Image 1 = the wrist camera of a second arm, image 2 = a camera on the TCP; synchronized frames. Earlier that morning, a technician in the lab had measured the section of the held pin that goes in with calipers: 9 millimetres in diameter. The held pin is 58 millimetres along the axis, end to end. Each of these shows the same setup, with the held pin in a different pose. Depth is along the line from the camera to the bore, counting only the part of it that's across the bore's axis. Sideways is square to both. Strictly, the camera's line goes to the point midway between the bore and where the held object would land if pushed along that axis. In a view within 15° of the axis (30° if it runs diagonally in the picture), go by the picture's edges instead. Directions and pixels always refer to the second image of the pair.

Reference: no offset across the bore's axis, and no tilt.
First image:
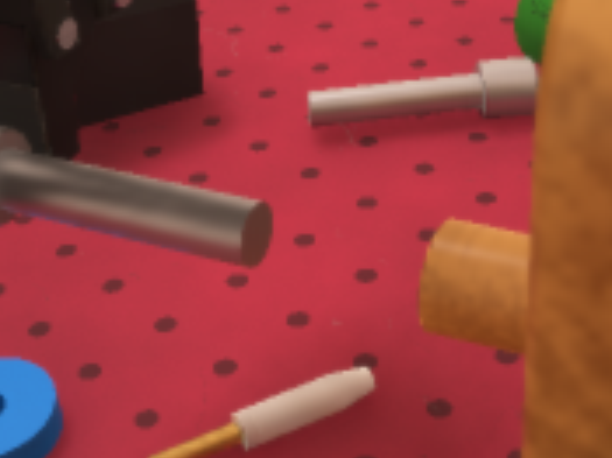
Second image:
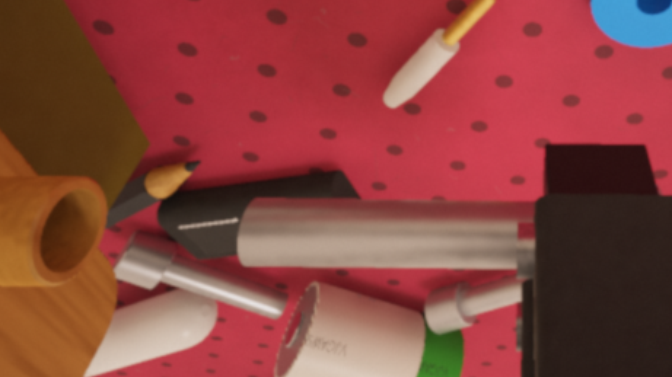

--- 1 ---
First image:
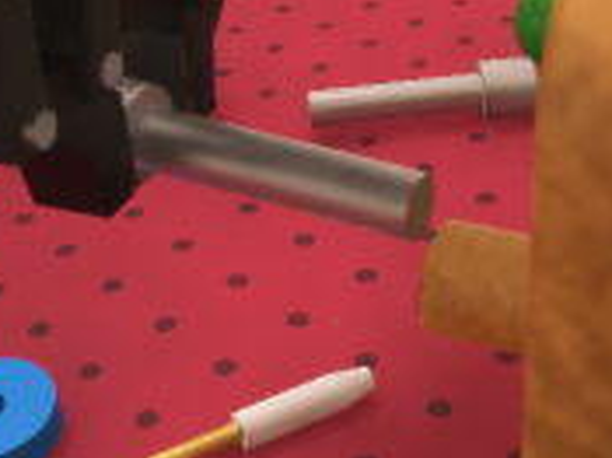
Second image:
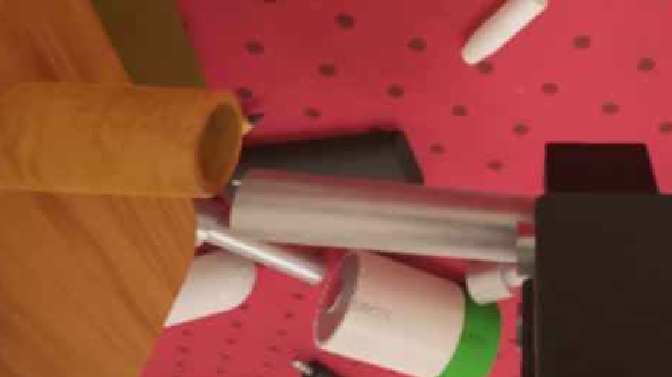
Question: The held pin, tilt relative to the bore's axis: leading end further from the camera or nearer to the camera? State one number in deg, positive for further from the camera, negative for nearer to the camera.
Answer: -3
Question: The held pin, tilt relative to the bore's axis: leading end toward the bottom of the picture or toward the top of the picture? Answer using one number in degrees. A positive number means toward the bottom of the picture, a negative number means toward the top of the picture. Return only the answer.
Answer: -3
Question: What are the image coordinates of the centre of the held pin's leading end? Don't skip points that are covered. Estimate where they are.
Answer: (245, 202)
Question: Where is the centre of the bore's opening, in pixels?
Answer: (220, 142)

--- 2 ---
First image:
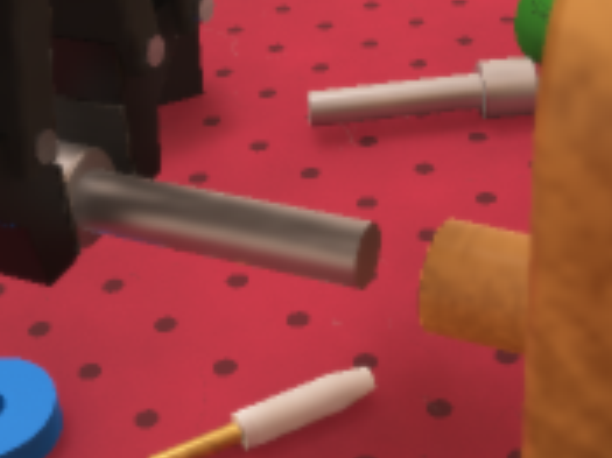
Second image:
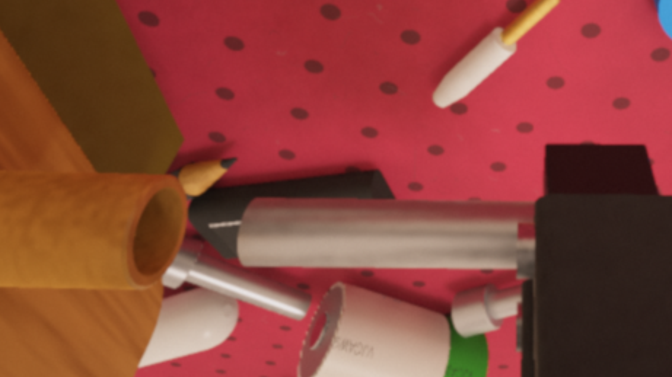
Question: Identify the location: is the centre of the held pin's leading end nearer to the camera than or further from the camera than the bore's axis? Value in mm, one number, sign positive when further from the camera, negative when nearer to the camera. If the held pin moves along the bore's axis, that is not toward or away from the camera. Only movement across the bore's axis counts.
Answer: 3.7
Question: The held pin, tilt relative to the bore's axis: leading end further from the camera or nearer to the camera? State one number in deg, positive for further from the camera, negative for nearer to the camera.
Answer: 2
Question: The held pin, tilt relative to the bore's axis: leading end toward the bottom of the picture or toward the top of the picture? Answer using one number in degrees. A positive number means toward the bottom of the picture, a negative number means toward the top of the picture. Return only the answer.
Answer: 1
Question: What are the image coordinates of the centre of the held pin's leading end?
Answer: (252, 231)
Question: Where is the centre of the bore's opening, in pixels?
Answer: (159, 230)

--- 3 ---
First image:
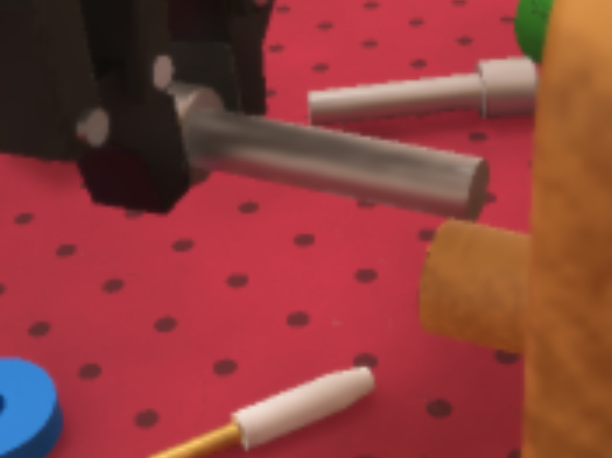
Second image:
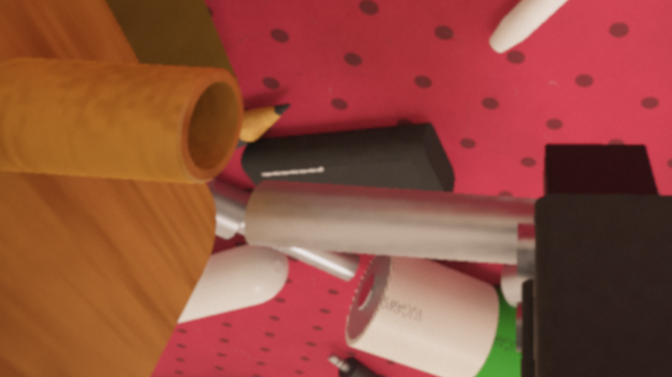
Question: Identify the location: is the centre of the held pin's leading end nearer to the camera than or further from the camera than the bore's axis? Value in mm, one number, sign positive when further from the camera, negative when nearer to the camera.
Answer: 14.8
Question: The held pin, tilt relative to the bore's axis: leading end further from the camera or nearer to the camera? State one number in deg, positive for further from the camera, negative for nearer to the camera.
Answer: 0
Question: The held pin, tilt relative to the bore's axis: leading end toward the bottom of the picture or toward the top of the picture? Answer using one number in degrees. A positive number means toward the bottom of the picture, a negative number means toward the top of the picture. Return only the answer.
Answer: 0
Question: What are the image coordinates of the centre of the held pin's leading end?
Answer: (260, 212)
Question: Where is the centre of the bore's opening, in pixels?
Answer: (215, 125)

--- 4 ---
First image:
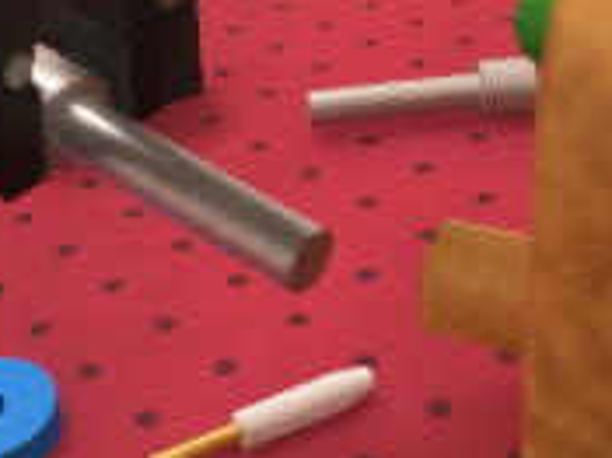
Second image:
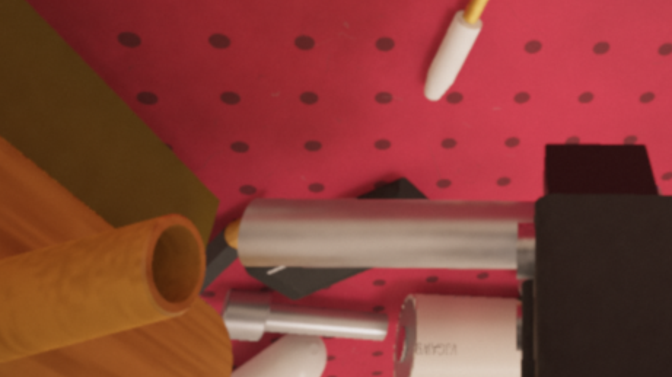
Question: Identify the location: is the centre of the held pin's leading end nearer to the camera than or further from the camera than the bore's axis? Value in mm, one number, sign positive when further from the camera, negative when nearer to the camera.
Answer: -5.3
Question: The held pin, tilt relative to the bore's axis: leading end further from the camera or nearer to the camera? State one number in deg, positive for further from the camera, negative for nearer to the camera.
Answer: -5
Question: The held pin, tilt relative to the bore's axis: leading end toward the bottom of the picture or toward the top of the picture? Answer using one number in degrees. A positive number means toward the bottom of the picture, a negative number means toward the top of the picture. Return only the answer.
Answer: -15
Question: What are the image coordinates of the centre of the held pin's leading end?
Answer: (252, 231)
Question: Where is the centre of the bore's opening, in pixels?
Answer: (177, 262)
